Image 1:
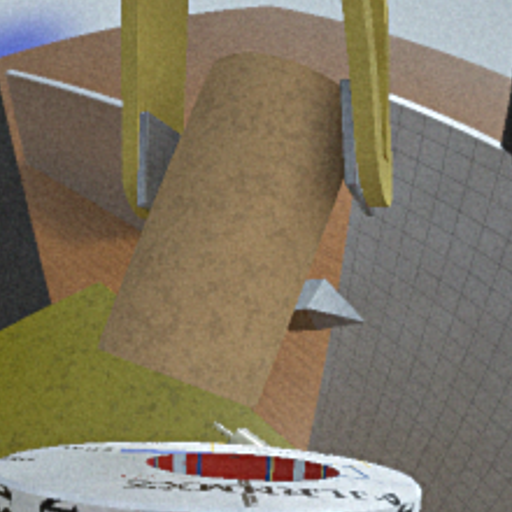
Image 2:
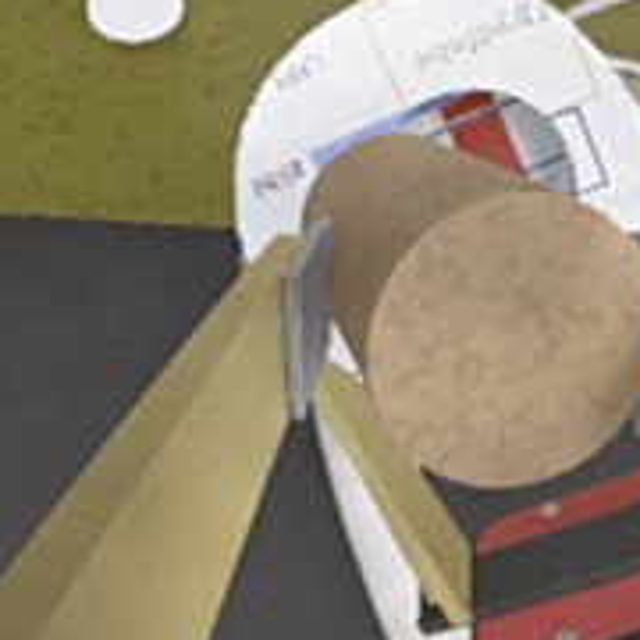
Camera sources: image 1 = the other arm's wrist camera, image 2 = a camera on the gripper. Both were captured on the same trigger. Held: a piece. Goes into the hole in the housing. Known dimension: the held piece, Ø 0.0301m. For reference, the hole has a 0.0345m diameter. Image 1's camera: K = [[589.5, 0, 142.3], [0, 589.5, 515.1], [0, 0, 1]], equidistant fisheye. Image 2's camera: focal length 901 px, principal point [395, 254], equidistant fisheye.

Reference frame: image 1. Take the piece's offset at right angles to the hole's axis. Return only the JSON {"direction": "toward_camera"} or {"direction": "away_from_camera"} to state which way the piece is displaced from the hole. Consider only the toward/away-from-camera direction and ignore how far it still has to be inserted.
{"direction": "away_from_camera"}
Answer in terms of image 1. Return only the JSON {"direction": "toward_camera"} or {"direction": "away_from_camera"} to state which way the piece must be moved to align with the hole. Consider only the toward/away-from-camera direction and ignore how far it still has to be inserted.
{"direction": "toward_camera"}
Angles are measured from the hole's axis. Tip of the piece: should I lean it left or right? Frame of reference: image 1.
Right.
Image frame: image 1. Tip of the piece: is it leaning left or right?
Left.
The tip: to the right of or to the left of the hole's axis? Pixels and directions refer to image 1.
Left
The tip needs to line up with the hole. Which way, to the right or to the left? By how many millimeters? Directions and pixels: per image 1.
12.3 mm right
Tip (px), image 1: [176, 376]
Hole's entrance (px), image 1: [243, 464]
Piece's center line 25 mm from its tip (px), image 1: [226, 249]
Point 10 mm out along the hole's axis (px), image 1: [245, 407]
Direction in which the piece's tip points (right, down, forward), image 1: [-0.35, 0.90, 0.26]
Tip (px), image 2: [395, 228]
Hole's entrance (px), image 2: [476, 187]
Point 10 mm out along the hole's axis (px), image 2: [475, 205]
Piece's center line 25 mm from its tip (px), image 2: [435, 265]
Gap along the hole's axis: 14.9 mm
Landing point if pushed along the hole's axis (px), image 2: [404, 200]
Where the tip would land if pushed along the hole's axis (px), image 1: [174, 459]
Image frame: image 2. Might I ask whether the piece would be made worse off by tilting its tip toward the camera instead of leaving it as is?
No
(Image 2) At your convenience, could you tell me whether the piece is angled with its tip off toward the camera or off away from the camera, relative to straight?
Away
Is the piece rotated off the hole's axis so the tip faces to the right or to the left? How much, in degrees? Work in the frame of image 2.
16° left
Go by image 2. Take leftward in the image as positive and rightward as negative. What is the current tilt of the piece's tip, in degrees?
16°
